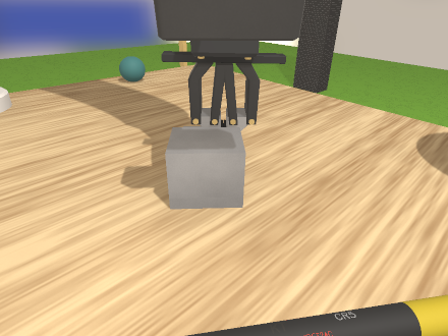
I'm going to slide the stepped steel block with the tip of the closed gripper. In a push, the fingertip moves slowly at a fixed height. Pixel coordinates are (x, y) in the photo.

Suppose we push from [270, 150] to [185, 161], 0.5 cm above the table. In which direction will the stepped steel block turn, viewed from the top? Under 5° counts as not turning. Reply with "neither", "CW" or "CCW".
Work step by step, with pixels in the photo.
In the photo, it goes mostly left.
The center of mass is at [206, 159]. Projected to the push's height, it's at [207, 172].
The push's line passes above the center of mass.
Pushing left, above the center of mass, turns it counterclockwise.
Answer: CCW
